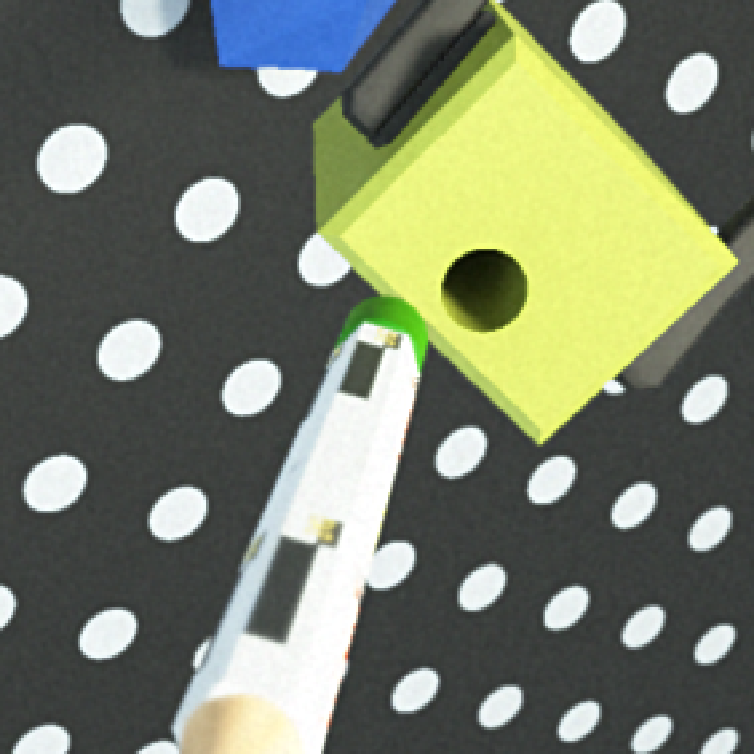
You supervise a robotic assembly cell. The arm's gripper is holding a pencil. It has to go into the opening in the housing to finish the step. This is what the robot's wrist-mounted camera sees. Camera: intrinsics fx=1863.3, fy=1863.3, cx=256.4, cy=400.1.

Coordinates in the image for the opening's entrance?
[484, 290]
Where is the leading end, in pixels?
[386, 334]
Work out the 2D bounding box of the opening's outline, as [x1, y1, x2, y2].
[440, 248, 528, 332]
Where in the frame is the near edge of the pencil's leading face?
[378, 302]
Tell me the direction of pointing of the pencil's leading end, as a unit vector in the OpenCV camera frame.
[0.16, -0.31, 0.94]
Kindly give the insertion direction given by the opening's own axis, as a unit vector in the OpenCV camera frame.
[0.02, -0.33, 0.95]
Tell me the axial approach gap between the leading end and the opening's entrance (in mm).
26
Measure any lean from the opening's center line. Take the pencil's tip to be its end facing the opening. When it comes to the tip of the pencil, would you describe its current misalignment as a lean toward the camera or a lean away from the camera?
Away
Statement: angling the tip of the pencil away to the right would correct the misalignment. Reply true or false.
false
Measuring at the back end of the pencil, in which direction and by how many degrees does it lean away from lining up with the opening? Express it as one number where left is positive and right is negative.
+7°
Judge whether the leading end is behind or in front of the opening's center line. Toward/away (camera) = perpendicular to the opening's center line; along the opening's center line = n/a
in front
